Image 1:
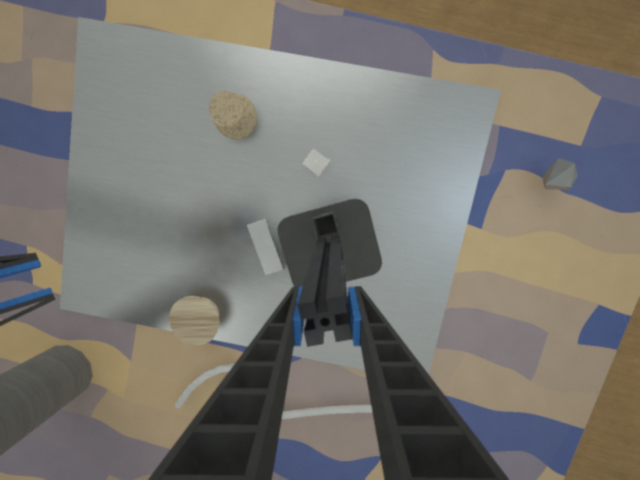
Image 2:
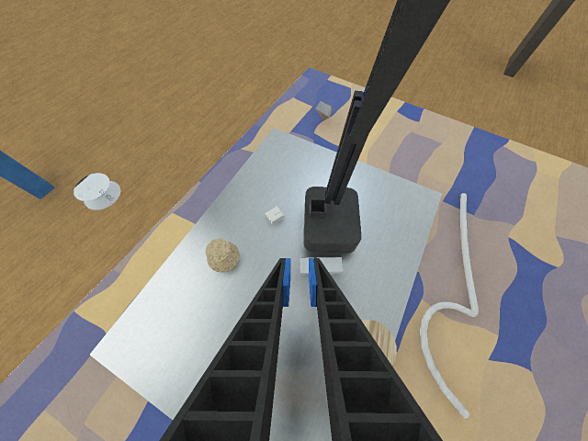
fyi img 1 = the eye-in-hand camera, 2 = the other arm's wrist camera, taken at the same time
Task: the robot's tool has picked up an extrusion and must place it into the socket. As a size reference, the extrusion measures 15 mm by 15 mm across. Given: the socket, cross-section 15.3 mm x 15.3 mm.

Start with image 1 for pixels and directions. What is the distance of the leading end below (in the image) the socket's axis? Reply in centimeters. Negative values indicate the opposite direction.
1.26
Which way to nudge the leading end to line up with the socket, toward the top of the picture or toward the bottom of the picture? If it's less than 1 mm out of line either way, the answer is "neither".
Up
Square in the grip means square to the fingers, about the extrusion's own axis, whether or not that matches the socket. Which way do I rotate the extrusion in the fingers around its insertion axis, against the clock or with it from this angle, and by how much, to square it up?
With the clock, 11.2°
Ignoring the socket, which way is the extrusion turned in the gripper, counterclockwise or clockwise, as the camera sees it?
It's turned counterclockwise in the gripper.
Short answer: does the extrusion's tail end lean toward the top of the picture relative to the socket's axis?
No
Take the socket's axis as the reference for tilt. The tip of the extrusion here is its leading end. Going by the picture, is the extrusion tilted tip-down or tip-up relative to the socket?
tip-up
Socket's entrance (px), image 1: (325, 226)
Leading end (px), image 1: (330, 246)
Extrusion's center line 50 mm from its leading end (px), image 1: (329, 266)
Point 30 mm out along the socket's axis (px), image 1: (323, 230)
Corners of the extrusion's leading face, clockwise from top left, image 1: (317, 238), (339, 234), (343, 255), (322, 259)
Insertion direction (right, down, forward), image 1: [0.05, -0.13, 0.99]
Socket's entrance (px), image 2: (318, 205)
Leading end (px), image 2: (332, 198)
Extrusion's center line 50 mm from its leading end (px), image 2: (343, 167)
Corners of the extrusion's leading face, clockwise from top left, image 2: (325, 191), (339, 192), (339, 205), (324, 203)
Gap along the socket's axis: 1.56 cm
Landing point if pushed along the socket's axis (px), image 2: (330, 205)
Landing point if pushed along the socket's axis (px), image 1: (330, 243)
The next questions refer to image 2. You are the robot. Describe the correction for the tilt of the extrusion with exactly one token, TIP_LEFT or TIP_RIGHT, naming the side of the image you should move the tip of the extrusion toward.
TIP_RIGHT
